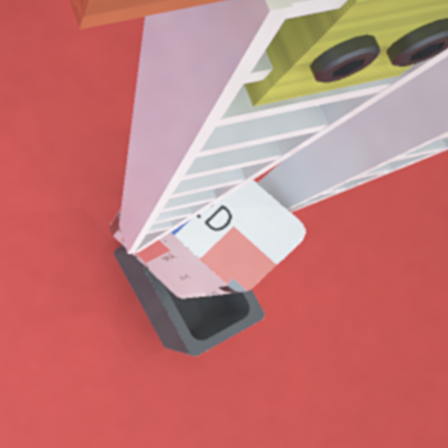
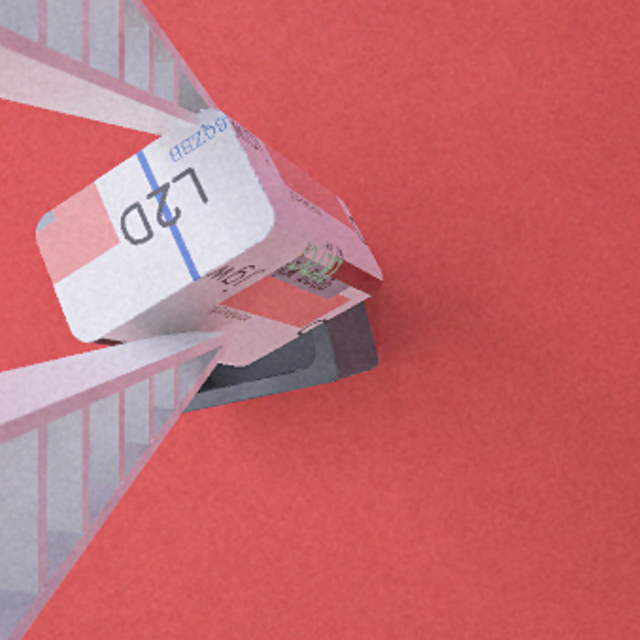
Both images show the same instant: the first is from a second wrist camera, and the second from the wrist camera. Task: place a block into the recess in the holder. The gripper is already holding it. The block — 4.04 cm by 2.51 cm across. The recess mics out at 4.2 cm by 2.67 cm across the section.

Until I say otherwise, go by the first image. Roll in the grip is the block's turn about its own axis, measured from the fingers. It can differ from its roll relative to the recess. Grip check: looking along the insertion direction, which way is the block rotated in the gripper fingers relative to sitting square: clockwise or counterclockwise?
Counterclockwise
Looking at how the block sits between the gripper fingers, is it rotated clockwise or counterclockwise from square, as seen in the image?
Counterclockwise
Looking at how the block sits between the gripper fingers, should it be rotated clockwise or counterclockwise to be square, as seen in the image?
Clockwise
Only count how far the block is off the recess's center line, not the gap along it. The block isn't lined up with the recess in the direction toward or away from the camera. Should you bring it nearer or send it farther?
Farther
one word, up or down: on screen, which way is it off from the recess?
up
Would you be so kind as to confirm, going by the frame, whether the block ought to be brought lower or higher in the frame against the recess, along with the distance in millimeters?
Lower, 17 mm
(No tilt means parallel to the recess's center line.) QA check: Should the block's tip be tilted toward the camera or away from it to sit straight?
The tip should be tilted 11° toward the camera.
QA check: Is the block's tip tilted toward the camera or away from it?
The tip is tilted 11° away from the camera.
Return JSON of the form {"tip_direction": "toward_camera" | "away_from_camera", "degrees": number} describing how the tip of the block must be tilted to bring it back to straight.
{"tip_direction": "toward_camera", "degrees": 11}
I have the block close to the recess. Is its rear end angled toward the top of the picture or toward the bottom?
Top
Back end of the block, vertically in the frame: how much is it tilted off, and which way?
4°, up
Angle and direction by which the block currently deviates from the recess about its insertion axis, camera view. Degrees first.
16° counterclockwise
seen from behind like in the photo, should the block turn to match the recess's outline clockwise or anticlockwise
clockwise
